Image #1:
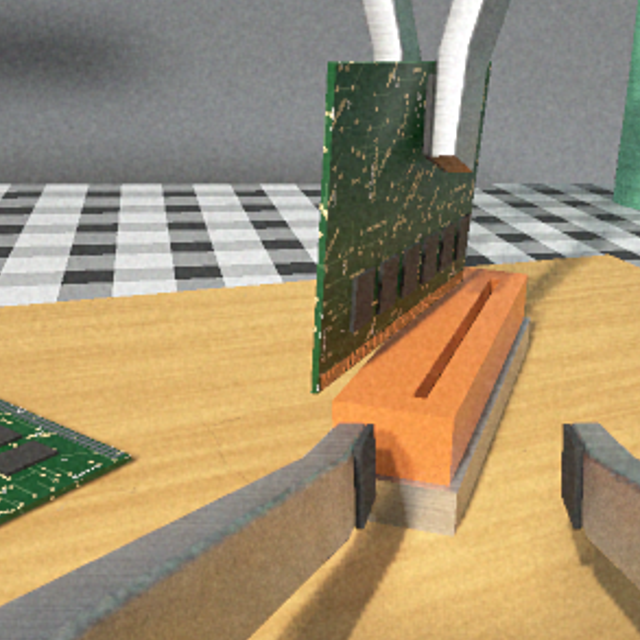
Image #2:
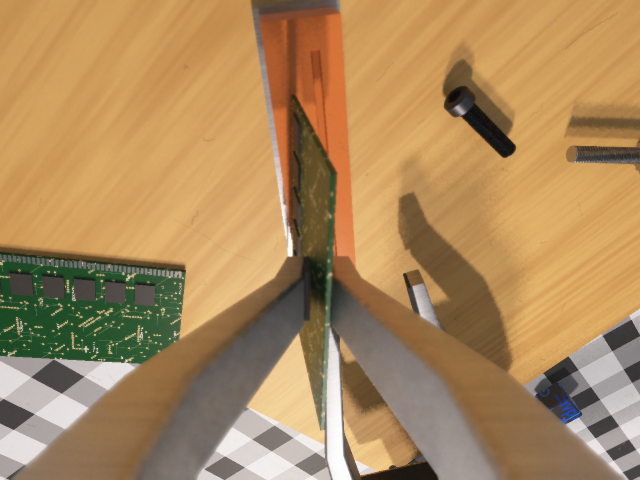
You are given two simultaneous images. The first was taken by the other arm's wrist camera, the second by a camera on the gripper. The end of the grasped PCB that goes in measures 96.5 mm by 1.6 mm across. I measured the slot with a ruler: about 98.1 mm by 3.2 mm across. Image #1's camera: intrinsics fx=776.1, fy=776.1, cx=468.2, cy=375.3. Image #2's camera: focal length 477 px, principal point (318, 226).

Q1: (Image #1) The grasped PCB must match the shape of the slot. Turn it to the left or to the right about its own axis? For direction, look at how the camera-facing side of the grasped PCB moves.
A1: right

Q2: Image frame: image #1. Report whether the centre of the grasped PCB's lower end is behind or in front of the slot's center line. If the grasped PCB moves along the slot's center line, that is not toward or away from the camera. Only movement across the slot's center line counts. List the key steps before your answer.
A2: Image #1: leading end at (401, 325), slot at (464, 326)
Image #2: leading end at (293, 212), slot at (326, 178)
Let g be the gap along the axis, d the offset away from image #1's camera, and s the offset to the right in image #1
s ≈ -17.2 mm
In image #1 it looks -1.1 mm out along the axis: 0.94 g + 0.34 d + 0.01 s = -1.1
In image #2 it looks 9.2 mm out along the axis: 0.46 g - 0.89 d - 0.03 s = 9.2
Solving: g = 2.1 mm, d = -8.7 mm
Final answer: in front

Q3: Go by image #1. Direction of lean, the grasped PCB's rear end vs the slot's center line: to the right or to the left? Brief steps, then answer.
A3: Leading end at (401, 325)
50 mm back along its center line: (421, 133)
If it were straight, that would be at (408, 131)
The difference has a component of 13.5 px to the right
At about 4.15 px/mm, that's 13.5 / 4.15 = 3.3 mm
Its rear end leans asin(3.3 / 50) = 4° that way, so its leading end points to the left
Final answer: right

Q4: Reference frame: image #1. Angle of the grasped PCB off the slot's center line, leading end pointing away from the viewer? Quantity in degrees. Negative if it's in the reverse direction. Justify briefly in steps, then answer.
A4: If it were straight, the grasped PCB would be seen about 70° from end-on
It's seen about 69° from end-on
Its rear end leans 70 - 69 = 1° toward the viewer, so its leading end points away from the viewer
Final answer: 1

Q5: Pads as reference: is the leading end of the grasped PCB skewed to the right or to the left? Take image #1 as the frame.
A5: left
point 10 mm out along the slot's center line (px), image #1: (467, 292)
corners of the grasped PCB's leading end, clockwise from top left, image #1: (316, 389), (455, 281), (459, 283), (322, 391)
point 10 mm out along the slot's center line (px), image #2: (330, 190)
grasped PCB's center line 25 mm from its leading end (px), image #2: (303, 246)
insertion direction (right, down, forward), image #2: [-0.12, -0.52, 0.84]
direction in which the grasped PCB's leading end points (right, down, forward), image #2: [-0.19, -0.52, 0.84]
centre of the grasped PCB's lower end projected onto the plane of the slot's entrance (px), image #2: (293, 210)
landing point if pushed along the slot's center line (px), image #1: (401, 333)
